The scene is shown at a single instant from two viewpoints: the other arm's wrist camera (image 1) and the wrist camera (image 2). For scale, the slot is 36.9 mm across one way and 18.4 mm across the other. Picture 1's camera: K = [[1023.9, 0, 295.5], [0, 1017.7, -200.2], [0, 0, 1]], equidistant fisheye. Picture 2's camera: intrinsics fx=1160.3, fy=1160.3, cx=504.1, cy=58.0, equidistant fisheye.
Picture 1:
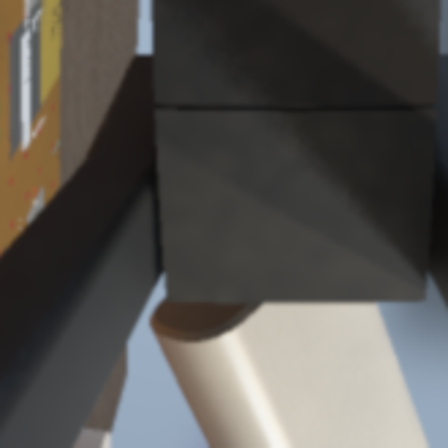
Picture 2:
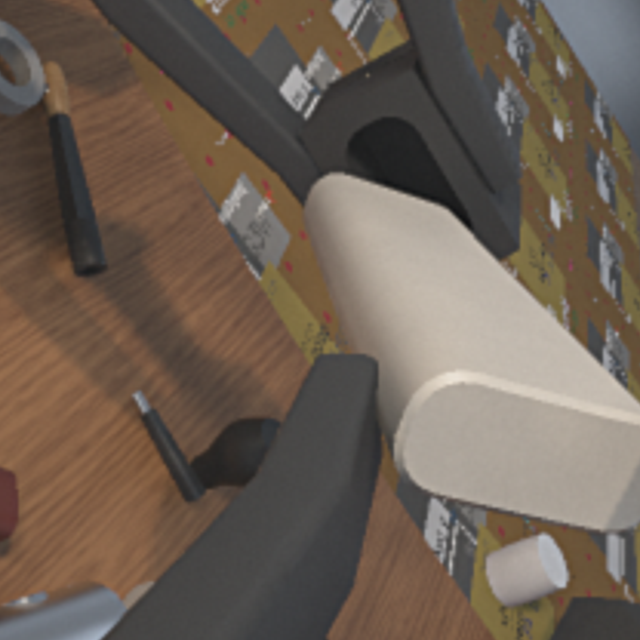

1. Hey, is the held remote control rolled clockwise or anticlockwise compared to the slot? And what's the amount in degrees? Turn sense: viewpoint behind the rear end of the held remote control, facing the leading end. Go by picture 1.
anticlockwise, 39°

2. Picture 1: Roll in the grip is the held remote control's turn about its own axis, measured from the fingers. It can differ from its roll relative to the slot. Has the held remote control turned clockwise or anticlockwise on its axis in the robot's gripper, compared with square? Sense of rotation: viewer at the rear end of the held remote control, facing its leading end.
clockwise

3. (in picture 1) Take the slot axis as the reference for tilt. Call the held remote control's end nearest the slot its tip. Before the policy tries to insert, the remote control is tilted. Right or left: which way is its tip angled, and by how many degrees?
Left, 17 degrees

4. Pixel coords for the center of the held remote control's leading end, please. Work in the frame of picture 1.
(248, 263)

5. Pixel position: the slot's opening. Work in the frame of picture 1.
(295, 206)

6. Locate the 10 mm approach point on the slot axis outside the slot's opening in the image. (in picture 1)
(295, 265)

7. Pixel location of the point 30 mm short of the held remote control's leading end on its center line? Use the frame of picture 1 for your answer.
(309, 409)

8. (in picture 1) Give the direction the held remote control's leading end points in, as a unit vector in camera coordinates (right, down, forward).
[-0.30, -0.95, -0.11]

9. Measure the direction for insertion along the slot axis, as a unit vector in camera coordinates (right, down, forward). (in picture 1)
[0.00, -0.99, -0.11]

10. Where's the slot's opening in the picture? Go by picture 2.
(409, 192)

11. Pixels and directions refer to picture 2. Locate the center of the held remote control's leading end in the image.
(380, 223)

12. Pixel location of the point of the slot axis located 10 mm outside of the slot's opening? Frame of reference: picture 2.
(405, 207)

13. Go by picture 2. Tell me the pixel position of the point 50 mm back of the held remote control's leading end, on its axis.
(420, 284)

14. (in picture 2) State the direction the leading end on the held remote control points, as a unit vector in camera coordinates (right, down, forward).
[-0.25, -0.08, 0.97]

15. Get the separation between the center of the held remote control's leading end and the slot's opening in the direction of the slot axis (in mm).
10.2 mm

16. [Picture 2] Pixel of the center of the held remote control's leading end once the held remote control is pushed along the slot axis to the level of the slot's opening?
(385, 207)

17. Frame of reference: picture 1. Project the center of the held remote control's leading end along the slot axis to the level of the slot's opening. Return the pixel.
(247, 203)
